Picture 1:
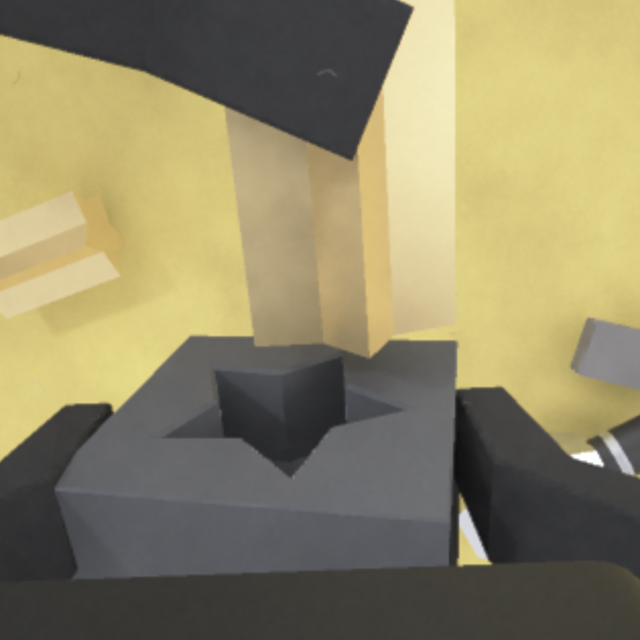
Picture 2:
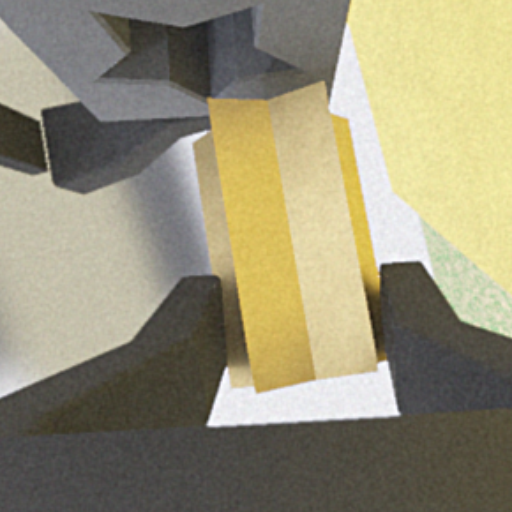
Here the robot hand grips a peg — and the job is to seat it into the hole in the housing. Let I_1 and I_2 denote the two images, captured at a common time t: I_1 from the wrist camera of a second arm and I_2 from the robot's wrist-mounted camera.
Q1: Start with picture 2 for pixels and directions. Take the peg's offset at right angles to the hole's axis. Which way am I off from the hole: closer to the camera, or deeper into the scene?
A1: Deeper into the scene.
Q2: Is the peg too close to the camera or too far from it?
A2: Too far
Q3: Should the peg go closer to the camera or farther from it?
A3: Closer
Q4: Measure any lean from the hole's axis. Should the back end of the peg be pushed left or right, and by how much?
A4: Left, 6°
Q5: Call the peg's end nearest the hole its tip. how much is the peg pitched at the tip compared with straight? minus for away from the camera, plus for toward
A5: -2°
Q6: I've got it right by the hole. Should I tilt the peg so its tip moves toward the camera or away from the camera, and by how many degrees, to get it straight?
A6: Tip toward the camera, 2°
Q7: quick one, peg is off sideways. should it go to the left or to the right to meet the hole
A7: to the left
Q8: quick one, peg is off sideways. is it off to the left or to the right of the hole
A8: to the right
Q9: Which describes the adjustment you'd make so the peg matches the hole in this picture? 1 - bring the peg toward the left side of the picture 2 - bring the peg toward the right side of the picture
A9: 1
